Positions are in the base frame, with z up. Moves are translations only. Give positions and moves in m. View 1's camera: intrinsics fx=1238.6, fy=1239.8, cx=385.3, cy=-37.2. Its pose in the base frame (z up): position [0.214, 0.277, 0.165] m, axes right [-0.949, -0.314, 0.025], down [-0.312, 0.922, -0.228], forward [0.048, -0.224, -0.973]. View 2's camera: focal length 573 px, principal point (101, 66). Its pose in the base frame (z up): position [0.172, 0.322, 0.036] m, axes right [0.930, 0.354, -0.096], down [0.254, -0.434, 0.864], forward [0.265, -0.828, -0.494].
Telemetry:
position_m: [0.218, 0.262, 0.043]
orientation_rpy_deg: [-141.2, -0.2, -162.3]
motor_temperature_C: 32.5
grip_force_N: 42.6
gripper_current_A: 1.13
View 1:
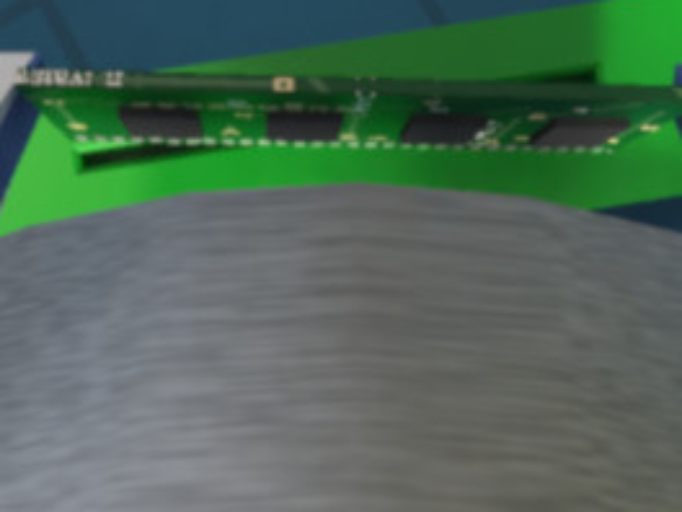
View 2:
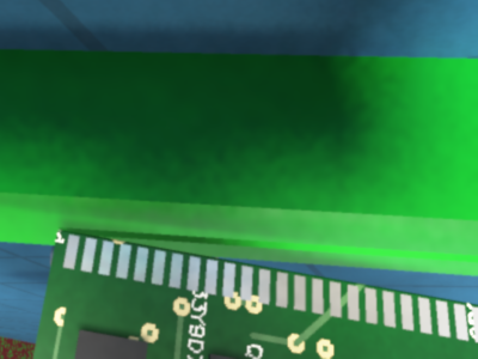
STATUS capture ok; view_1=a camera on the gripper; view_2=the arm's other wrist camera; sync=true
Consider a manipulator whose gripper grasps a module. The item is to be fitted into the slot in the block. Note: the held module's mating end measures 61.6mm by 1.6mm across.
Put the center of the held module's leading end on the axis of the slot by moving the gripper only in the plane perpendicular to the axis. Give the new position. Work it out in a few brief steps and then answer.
Now at [0.218, 0.262, 0.043]
Move by [0.001, -0.003, 0.000]
x: 0.218 + 0.001 = 0.219
y: 0.262 - 0.003 = 0.259
z: 0.043 + 0.000 = 0.043
So: [0.219, 0.259, 0.043]

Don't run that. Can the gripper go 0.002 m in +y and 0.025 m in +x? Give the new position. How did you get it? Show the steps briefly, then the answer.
Now at [0.218, 0.262, 0.043]
Move by [0.025, 0.002, 0.000]
x: 0.218 + 0.025 = 0.243
y: 0.262 + 0.002 = 0.264
z: 0.043 + 0.000 = 0.043
So: [0.243, 0.264, 0.043]
